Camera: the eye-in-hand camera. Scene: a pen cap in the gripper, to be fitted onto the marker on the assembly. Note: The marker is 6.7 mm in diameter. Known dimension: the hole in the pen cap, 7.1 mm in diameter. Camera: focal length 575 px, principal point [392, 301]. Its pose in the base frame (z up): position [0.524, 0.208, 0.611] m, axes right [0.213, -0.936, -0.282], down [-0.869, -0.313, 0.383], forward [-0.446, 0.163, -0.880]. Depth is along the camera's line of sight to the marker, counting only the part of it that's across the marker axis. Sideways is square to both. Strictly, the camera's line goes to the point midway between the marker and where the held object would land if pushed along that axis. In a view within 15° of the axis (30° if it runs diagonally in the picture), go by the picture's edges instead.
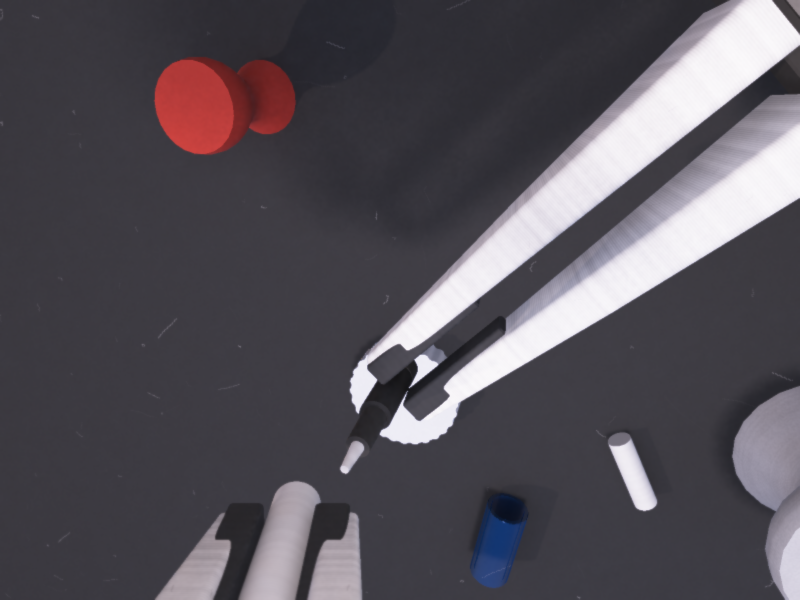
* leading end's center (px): [297, 502]
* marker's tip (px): [344, 469]
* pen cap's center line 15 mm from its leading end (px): [285, 546]
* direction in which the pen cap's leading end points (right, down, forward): [-0.01, -0.20, 0.98]
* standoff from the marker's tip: 11.1 mm
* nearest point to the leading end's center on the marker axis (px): [324, 504]
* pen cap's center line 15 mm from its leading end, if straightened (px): [262, 558]
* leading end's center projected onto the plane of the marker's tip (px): [318, 468]
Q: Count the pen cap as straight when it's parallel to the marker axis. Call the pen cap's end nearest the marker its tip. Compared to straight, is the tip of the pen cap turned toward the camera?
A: No
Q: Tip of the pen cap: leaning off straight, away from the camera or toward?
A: Away
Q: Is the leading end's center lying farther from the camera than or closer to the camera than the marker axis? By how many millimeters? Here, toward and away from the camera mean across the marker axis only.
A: 3.9 mm farther
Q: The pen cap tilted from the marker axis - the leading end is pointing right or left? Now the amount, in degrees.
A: 10° left
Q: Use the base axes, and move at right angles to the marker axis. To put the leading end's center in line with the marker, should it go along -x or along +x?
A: +x
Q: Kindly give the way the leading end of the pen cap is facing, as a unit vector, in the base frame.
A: [-0.26, 0.24, -0.94]
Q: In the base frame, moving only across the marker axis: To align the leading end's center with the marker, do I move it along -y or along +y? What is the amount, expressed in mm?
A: 5.9 mm -y
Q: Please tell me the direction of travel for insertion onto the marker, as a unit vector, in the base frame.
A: [0.02, -0.01, -1.00]
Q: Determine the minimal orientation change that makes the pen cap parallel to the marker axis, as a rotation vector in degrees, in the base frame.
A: [-14, -16, 0]
